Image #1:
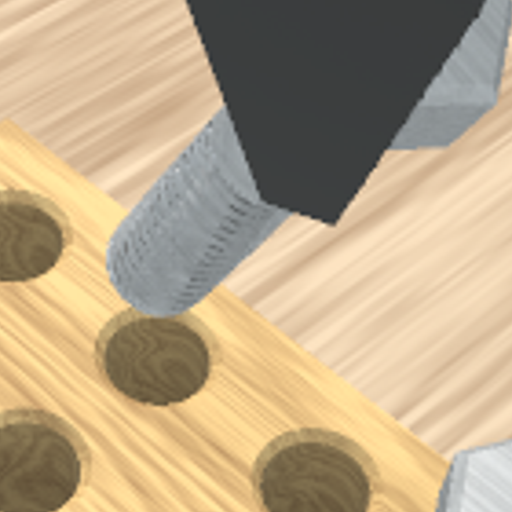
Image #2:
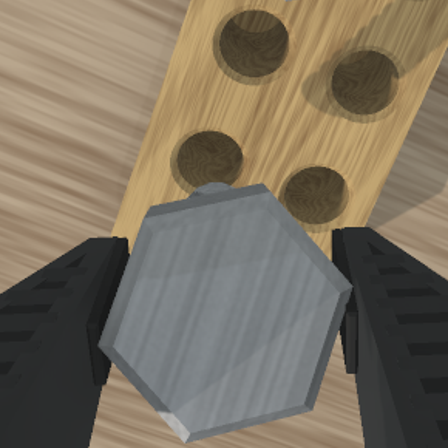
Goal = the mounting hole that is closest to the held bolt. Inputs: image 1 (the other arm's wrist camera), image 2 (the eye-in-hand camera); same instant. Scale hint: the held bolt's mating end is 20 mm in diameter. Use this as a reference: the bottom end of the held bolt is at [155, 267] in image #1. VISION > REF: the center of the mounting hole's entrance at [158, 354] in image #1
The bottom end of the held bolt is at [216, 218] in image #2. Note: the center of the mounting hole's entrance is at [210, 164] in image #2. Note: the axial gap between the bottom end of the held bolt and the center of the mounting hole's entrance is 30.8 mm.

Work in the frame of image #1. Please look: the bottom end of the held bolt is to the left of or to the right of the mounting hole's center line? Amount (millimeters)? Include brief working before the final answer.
Tip at [155, 267], mounting hole at [158, 354]
Gap along the axis ≈ 30.8 mm
Pushed straight in, it lands at [143, 366]
Its miss has a component of 13.6 px to the left
Scale that way ≈ 5.2 px/mm
Offset = 13.6 / 5.2 = 2.6 mm
Final answer: left, 2.6 mm
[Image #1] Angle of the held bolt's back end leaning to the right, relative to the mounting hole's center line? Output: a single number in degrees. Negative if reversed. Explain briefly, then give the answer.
Tip at [155, 267]
30 mm back along its center line: [223, 196]
If it were straight, that would be at [169, 154]
The difference has a component of 58.9 px to the right
At about 6.12 px/mm, that's 58.9 / 6.12 = 9.6 mm
Its back end leans asin(9.6 / 30) = 19° that way, so its tip points to the left
Final answer: 19
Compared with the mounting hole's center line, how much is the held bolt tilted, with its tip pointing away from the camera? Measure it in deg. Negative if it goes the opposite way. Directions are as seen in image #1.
11
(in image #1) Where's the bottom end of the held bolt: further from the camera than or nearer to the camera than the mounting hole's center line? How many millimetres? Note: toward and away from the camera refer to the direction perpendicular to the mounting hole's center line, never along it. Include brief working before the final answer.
Image #1: tip at [155, 267], mounting hole at [158, 354]
Image #2: tip at [216, 218], mounting hole at [210, 164]
Let g be the gap along the axis, d the offset away from image #1's camera, and s the offset to the right in image #1
s ≈ -2.6 mm
In image #1 it looks 15.3 mm out along the axis: 0.58 g + 0.81 d + 0.01 s = 15.3
In image #2 it looks 4.0 mm across the axis (right is positive): -0.89 d - 0.46 s = 4.0
Solving: g = 30.8 mm, d = -3.2 mm
Final answer: nearer, 3.2 mm
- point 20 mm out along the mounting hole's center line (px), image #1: [166, 292]
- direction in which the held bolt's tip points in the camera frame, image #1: [-0.35, 0.41, 0.84]
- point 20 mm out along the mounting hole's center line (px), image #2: [205, 194]
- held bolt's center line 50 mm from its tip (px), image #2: [220, 255]
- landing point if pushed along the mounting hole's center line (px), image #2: [222, 168]
